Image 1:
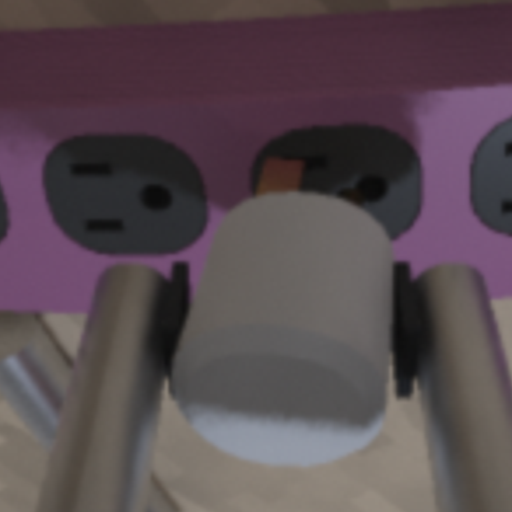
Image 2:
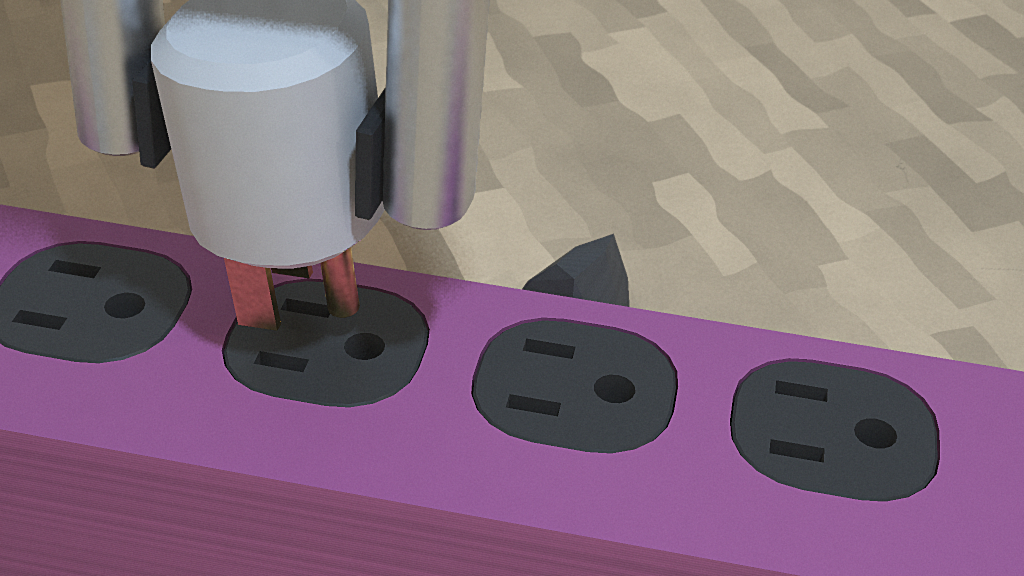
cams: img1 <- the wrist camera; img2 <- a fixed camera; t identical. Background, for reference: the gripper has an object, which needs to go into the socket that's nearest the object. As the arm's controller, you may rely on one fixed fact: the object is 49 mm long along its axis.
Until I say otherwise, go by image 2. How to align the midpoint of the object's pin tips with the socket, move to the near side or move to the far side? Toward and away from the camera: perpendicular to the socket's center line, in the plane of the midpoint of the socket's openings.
Near side

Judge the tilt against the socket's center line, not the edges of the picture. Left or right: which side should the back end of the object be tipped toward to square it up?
Right

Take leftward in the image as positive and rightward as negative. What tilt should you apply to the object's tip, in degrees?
5°

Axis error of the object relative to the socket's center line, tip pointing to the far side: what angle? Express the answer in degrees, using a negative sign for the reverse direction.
-1

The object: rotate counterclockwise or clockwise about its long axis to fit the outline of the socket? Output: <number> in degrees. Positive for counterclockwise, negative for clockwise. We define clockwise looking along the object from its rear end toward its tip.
5

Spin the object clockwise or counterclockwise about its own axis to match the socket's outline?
Counterclockwise
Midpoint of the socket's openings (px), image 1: [337, 191]
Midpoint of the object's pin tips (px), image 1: [315, 194]
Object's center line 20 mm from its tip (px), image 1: [301, 270]
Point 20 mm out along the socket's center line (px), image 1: [339, 263]
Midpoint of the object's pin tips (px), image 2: [308, 304]
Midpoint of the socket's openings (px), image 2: [327, 339]
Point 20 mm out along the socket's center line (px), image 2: [322, 234]
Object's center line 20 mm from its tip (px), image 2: [288, 196]
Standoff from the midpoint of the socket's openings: 4.1 mm
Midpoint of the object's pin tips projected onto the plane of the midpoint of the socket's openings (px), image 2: [309, 325]
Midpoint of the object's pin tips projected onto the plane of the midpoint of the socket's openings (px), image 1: [315, 180]

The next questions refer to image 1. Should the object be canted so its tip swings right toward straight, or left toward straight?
Left
